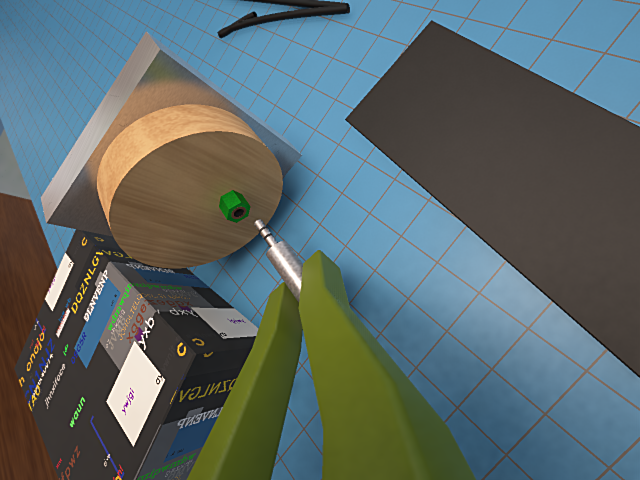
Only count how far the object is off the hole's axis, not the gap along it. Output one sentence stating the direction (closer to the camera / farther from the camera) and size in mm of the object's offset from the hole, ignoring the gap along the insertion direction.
The object is 4.0 mm farther from the camera.
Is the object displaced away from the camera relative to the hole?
Yes
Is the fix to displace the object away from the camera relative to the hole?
No
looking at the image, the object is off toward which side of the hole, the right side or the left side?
the right side
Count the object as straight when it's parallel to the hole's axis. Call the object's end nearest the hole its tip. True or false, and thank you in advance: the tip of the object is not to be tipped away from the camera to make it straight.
False
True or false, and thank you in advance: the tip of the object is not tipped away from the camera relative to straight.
True
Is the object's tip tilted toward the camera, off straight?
Yes.
